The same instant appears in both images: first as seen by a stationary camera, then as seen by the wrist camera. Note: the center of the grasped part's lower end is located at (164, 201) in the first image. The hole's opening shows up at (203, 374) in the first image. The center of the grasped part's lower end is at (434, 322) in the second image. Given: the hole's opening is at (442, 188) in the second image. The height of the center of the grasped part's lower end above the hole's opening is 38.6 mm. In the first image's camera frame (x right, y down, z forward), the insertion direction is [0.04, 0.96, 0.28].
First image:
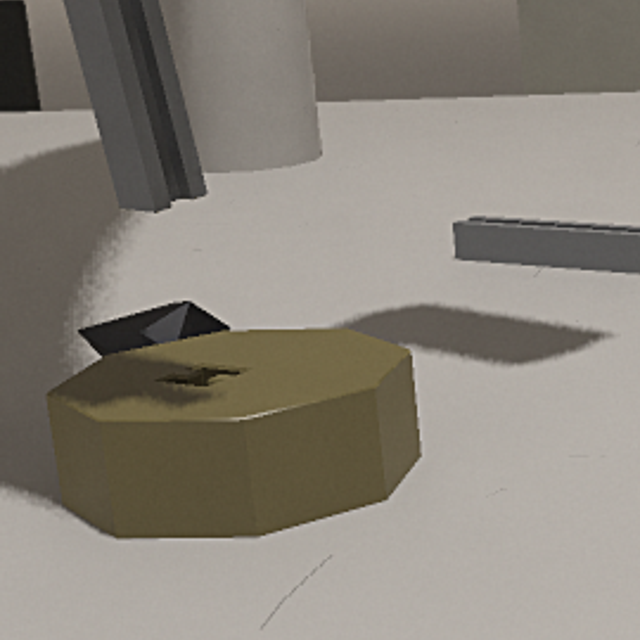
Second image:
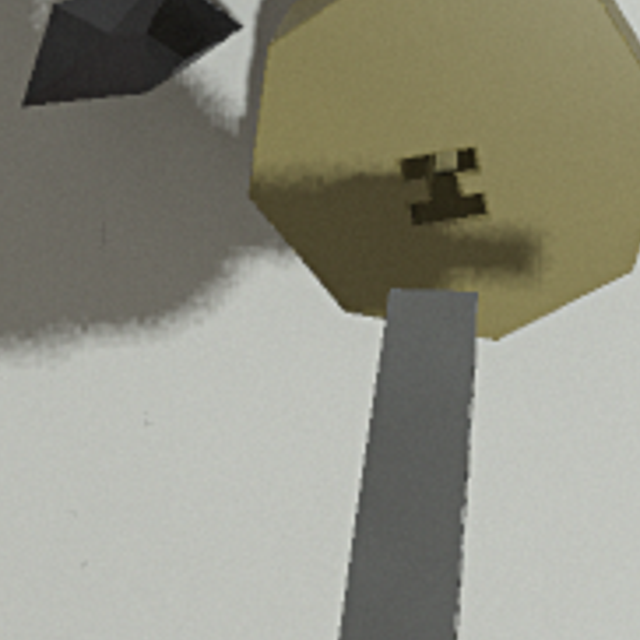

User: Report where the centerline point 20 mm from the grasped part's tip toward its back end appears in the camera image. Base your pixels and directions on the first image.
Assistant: (139, 107)
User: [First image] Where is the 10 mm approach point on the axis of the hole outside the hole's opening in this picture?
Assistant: (197, 329)
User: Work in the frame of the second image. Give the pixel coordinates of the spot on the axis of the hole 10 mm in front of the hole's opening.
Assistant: (440, 213)
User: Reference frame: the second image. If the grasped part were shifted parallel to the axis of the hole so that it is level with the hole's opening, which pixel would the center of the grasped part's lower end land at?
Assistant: (445, 210)
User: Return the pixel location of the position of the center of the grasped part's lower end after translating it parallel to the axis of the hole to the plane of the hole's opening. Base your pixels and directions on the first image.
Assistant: (187, 379)
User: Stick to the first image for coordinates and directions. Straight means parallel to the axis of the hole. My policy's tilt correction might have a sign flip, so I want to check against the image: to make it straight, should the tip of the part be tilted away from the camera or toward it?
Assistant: The tip should be tilted toward the camera.
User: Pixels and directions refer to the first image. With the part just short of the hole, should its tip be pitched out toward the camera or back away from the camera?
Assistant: Out toward the camera
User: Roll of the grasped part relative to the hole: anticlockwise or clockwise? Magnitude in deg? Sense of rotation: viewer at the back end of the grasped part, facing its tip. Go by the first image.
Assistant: clockwise, 11 deg
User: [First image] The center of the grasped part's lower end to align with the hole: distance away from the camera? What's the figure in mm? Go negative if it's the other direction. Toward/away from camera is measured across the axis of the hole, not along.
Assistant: 2.9
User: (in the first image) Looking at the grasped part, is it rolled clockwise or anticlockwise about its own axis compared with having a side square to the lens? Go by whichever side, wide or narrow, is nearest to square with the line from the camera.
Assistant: anticlockwise
